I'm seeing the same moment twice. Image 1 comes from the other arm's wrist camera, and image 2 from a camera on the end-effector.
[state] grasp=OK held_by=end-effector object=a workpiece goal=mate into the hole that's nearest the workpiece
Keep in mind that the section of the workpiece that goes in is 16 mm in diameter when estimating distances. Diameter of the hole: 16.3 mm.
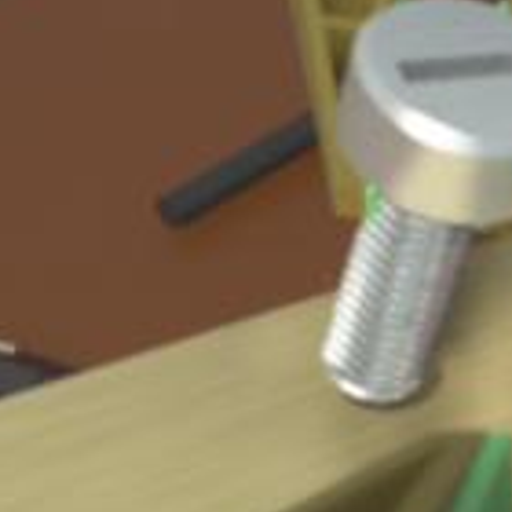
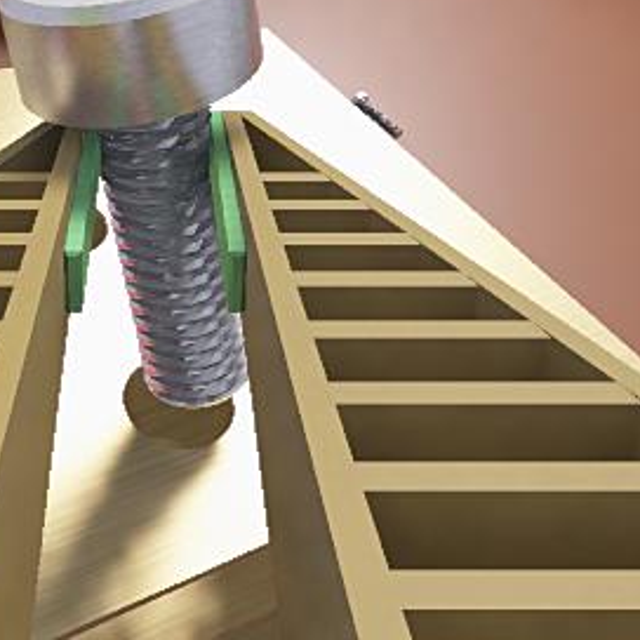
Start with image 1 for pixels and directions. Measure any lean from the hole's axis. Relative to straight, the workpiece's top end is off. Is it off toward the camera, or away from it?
toward
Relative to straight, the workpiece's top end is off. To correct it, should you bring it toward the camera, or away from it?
away
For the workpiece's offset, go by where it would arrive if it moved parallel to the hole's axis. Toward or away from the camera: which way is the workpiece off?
Toward the camera
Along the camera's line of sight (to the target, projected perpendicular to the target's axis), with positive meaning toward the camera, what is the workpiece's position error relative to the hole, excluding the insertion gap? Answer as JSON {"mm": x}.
{"mm": 1}
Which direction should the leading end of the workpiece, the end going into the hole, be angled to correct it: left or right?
right
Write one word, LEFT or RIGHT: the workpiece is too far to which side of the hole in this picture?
LEFT
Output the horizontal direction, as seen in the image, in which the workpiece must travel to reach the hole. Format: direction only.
right
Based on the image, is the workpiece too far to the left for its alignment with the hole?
Yes
